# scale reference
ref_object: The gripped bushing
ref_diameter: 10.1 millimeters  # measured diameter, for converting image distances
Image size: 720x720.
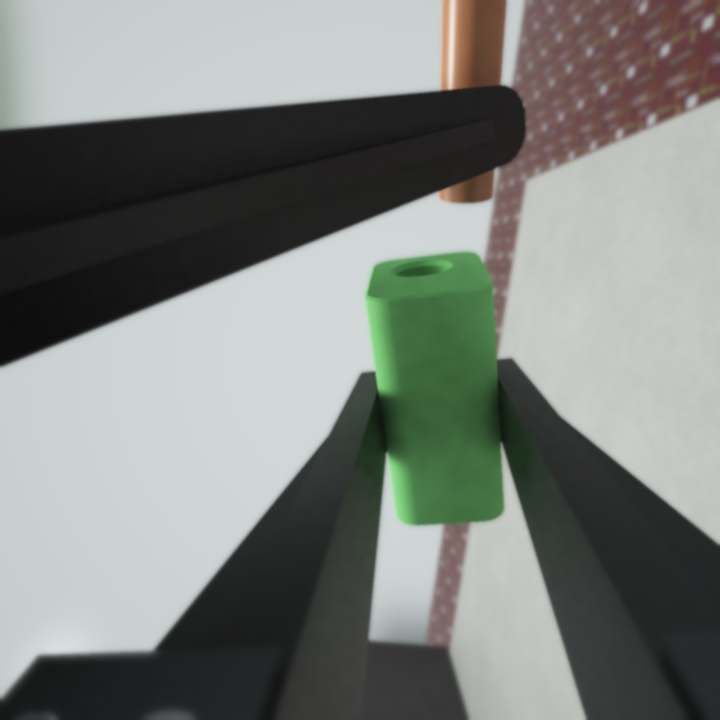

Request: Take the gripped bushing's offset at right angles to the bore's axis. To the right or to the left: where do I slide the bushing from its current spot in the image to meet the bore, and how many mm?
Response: To the left, 10 mm
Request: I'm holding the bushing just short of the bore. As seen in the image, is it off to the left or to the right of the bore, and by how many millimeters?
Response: To the right, 10 mm
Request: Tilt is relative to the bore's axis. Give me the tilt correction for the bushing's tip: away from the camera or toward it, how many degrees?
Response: Toward the camera, 8°
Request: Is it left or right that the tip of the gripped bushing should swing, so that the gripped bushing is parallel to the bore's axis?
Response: right
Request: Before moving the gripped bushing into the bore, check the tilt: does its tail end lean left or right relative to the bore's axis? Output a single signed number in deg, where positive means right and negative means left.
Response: 6
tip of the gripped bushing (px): (465, 196)
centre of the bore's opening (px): (421, 267)
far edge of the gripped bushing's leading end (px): (464, 188)
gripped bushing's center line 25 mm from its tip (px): (472, 42)
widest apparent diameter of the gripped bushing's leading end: 55 px
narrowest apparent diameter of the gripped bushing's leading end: 15 px
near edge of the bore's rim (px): (420, 274)
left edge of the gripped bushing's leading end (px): (438, 196)
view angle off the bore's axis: 76 degrees
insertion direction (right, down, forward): [0.14, 0.91, 0.38]
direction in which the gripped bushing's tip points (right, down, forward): [0.05, 0.85, 0.52]
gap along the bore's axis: 12 mm
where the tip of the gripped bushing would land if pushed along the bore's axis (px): (470, 261)
